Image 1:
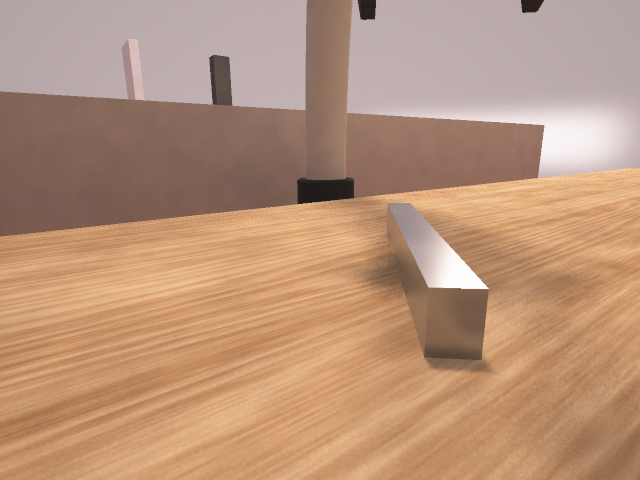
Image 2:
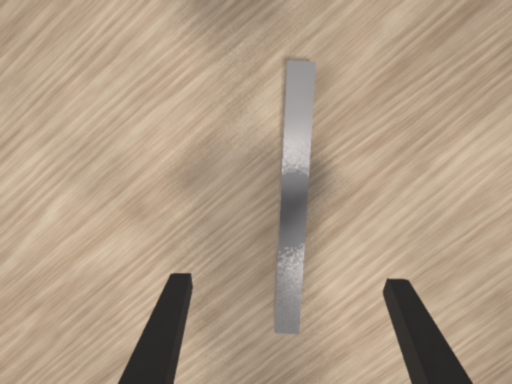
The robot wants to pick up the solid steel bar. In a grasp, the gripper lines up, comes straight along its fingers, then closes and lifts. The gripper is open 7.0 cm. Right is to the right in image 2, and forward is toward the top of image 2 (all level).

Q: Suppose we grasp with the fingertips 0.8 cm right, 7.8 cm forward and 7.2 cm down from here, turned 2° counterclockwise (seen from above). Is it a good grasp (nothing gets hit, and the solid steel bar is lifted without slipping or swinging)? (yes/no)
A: no
